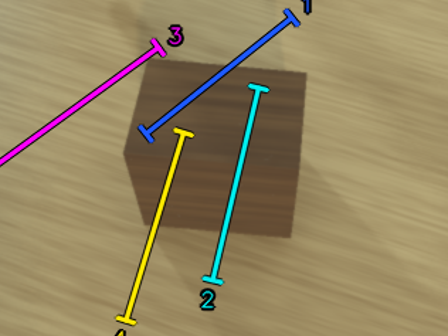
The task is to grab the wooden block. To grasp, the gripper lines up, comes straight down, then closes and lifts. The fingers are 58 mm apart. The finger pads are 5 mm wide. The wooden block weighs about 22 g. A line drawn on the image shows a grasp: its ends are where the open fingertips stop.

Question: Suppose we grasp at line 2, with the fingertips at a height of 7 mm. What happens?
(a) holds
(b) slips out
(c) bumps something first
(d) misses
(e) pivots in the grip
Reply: a
